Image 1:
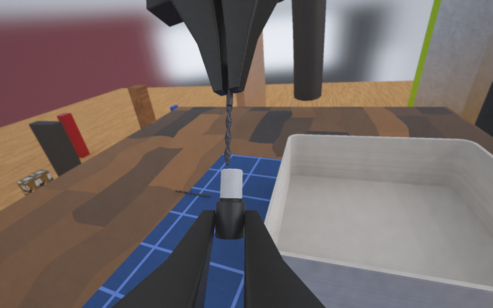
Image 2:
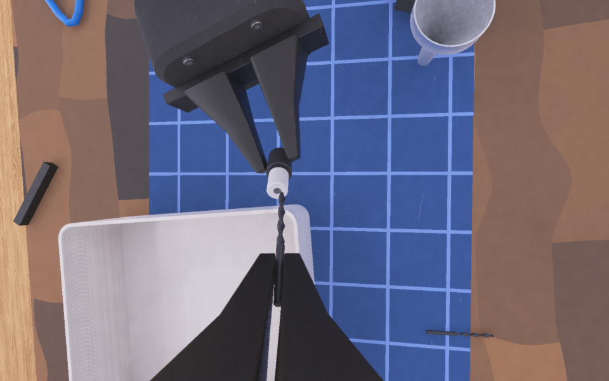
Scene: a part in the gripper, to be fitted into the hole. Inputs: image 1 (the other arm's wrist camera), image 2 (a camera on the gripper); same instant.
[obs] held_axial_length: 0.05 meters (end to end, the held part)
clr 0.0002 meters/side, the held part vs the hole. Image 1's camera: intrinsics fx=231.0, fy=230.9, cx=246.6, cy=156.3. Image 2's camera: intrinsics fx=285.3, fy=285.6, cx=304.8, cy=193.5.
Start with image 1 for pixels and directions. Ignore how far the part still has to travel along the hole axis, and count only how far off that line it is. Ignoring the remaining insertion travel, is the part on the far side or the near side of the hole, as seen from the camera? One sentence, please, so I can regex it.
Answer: It is on the far side.

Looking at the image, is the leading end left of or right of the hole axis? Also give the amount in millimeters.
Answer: Left, 2.2 mm

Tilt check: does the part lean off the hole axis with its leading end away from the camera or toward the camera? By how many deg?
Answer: Toward, 2.9°

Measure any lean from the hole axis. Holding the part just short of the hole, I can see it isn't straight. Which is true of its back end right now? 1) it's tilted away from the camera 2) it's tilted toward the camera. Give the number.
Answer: 1
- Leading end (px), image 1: (227, 164)
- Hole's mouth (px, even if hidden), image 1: (231, 169)
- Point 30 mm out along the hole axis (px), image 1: (234, 104)
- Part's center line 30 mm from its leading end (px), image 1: (229, 101)
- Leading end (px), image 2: (282, 194)
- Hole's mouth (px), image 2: (277, 191)
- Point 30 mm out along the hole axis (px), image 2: (272, 243)
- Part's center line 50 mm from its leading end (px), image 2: (278, 304)
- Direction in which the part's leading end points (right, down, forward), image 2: [-0.04, -0.66, 0.75]
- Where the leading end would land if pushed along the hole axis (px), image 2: (282, 190)
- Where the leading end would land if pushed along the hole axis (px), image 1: (226, 170)
